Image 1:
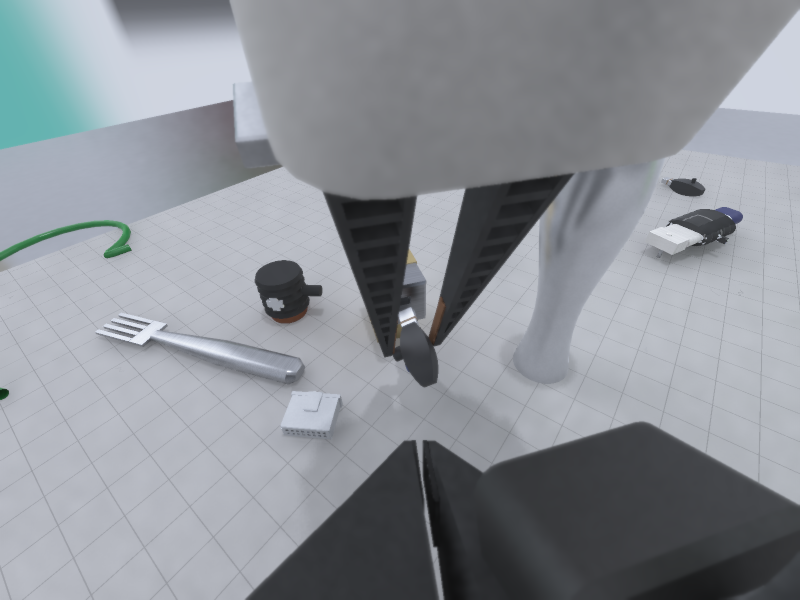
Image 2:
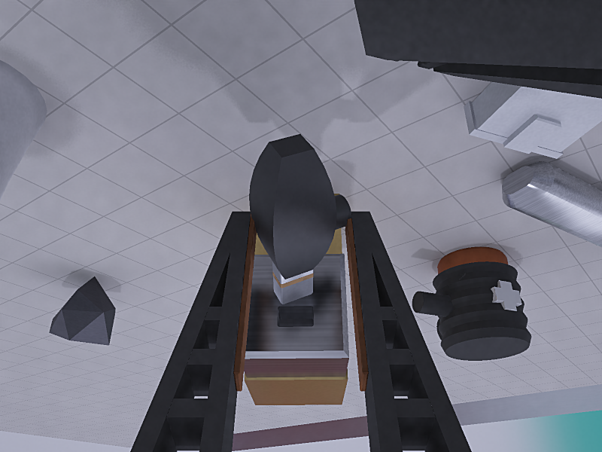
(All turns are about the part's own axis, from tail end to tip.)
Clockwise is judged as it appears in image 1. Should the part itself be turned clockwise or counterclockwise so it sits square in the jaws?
clockwise

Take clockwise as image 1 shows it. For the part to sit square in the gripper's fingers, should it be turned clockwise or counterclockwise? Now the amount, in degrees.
clockwise, 26 deg

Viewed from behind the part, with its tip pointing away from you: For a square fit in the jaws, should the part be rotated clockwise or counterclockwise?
clockwise

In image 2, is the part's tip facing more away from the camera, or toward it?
away

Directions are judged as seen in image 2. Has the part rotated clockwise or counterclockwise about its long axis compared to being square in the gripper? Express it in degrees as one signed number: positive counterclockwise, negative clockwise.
26
